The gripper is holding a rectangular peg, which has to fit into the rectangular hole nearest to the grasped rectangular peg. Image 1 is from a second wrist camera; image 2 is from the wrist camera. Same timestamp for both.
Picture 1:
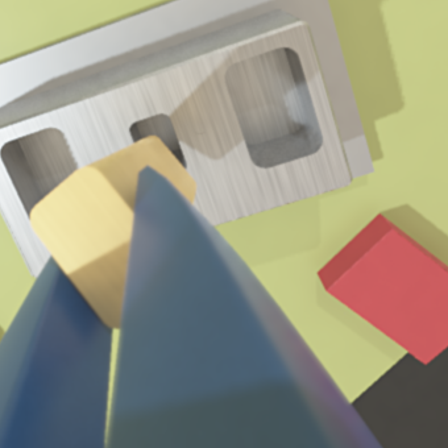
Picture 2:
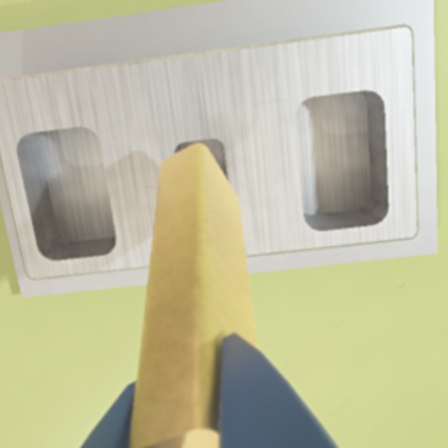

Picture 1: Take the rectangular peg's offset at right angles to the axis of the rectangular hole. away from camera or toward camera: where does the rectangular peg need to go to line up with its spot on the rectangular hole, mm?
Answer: toward camera, 2 mm
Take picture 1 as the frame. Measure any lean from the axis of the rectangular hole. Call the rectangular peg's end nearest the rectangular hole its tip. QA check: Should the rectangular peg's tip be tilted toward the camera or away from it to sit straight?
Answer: The tip should be tilted 19° toward the camera.
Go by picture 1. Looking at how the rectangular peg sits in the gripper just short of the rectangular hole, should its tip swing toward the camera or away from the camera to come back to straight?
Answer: Its tip should swing 19° toward the camera.
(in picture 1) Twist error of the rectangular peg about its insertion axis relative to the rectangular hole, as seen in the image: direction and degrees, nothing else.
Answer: counterclockwise 22°
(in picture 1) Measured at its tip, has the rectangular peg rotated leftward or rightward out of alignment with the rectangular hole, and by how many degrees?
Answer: Rightward, 6°
